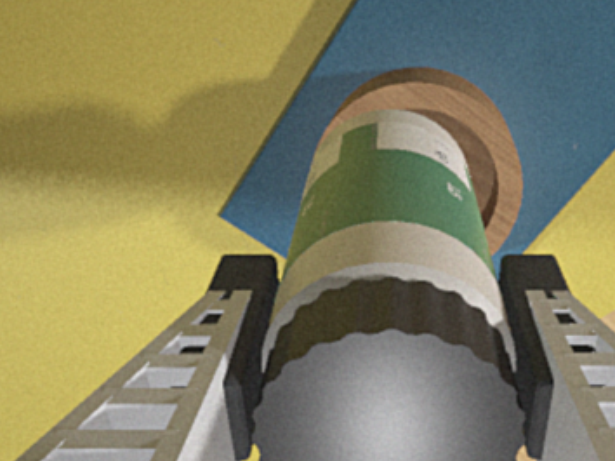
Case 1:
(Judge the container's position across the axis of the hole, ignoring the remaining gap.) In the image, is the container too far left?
Yes

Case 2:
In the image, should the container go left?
No

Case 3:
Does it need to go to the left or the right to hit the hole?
right

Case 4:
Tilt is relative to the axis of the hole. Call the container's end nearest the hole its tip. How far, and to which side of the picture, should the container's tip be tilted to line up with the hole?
4° to the right

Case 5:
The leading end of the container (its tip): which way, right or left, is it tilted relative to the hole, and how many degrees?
Left, 4°

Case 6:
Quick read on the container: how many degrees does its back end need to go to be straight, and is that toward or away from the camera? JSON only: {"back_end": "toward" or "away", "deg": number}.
{"back_end": "toward", "deg": 4}

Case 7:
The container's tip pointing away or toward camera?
toward

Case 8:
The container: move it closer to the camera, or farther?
Farther
